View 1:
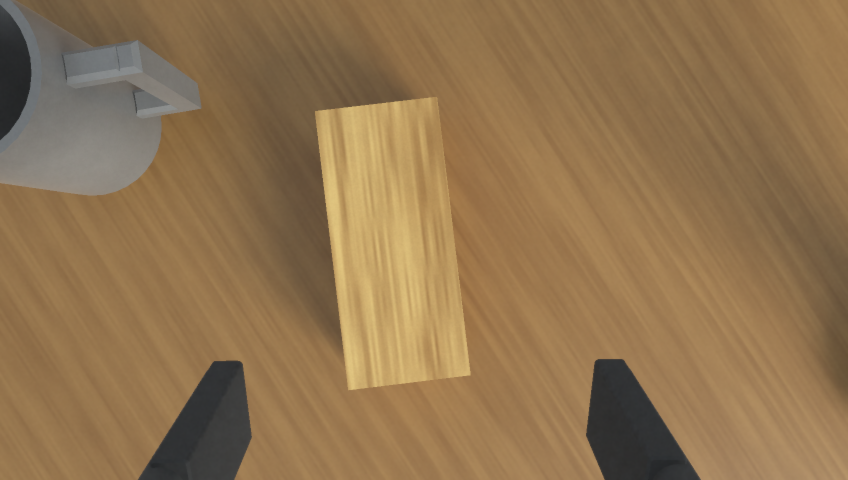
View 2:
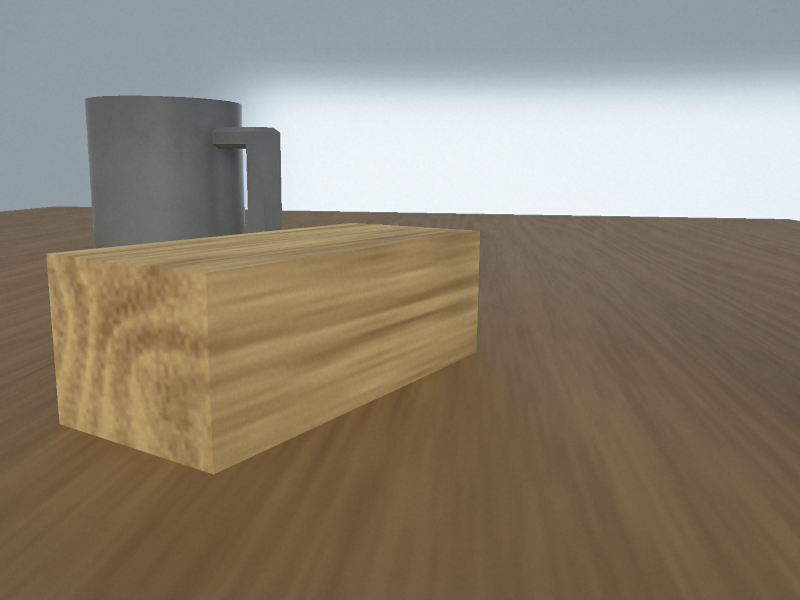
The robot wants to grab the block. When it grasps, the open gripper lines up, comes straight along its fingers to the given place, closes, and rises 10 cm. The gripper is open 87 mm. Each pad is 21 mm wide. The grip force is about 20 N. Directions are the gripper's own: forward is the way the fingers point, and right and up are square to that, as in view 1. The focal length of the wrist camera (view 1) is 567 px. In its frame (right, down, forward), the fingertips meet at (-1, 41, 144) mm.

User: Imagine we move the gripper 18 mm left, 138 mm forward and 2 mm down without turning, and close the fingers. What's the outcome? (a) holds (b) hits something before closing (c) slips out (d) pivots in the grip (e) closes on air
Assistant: a

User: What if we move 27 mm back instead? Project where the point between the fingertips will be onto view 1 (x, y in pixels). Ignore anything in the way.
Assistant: (419, 475)

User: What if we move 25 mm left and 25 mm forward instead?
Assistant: (333, 348)

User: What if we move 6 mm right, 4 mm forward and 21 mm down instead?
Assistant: (442, 455)

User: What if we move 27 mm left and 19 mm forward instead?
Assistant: (323, 360)
